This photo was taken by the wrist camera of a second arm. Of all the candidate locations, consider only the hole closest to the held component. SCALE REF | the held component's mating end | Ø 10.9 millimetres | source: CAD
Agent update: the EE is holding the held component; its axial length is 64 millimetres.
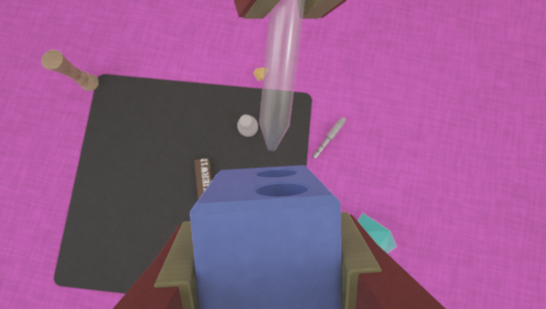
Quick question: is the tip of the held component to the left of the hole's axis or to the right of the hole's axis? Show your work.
Tip at (271, 149), hole at (276, 172)
Gap along the axis ≈ 7.8 mm
Pushed straight in, it lands at (272, 170)
Its miss has a component of 3.9 px to the left
Scale that way ≈ 2.71 px/mm
Offset = 3.9 / 2.71 = 1.4 mm
Final answer: left
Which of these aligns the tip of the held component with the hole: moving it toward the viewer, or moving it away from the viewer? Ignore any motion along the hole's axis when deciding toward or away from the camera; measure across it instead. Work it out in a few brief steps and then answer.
Tip at (271, 149), hole at (276, 172)
Gap along the axis ≈ 7.8 mm
Pushed straight in, it lands at (272, 170)
Its miss has a component of 2.0 px away from the viewer
Scale that way ≈ 0.56 px/mm
Offset = 2.0 / 0.56 = 3.6 mm
Final answer: toward
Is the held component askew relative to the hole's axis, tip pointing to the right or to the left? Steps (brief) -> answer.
Tip at (271, 149)
30 mm back along its center line: (280, 65)
If it were straight, that would be at (267, 66)
The difference has a component of 13.3 px to the right
At about 2.86 px/mm, that's 13.3 / 2.86 = 4.7 mm
Its back end leans asin(4.7 / 30) = 9° that way, so its tip points to the left
Final answer: left
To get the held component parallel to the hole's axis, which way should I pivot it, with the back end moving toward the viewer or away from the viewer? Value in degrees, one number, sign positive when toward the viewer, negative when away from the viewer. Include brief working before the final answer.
Tip at (271, 149)
30 mm back along its center line: (280, 65)
If it were straight, that would be at (267, 66)
The difference has a component of 1.8 px toward the viewer
At about 0.52 px/mm, that's 1.8 / 0.52 = 3.5 mm
Its back end leans asin(3.5 / 30) = 7° that way, so its tip points away from the viewer
Final answer: -7
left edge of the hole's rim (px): (256, 173)
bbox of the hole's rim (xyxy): [256, 168, 296, 176]
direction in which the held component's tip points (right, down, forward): [-0.11, 0.96, 0.25]
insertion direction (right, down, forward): [0.05, 0.99, 0.14]
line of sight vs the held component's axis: 76 deg
